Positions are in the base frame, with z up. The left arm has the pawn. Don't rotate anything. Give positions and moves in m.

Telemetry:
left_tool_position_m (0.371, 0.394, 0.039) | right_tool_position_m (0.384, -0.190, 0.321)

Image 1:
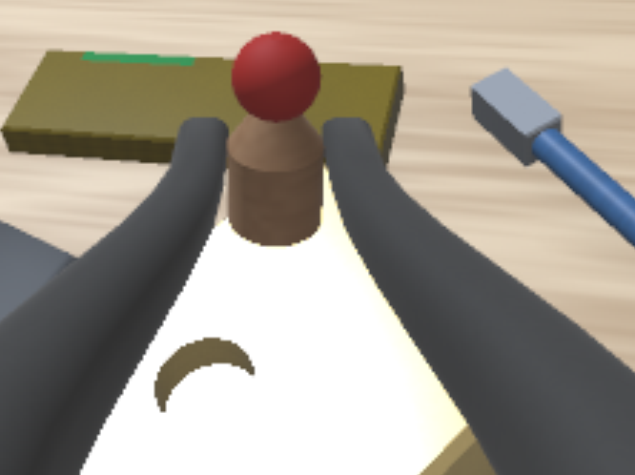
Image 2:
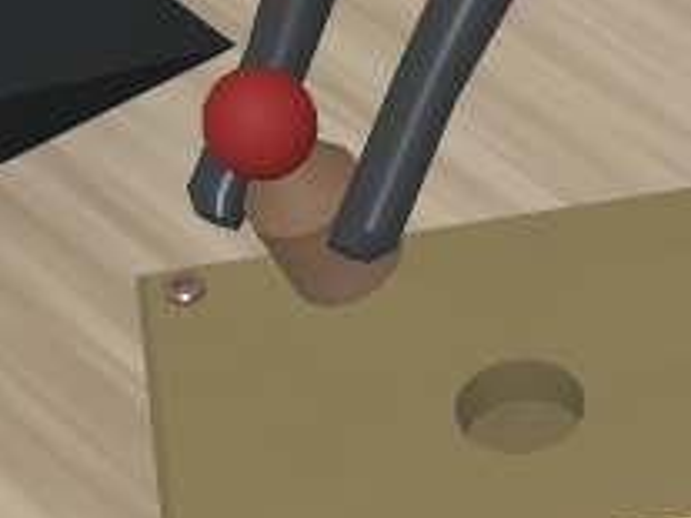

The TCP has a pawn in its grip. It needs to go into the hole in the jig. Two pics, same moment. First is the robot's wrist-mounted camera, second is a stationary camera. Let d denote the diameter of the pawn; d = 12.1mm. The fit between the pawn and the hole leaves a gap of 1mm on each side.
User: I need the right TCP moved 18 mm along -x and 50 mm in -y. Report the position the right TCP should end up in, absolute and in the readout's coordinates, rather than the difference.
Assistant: (0.366, -0.240, 0.321)
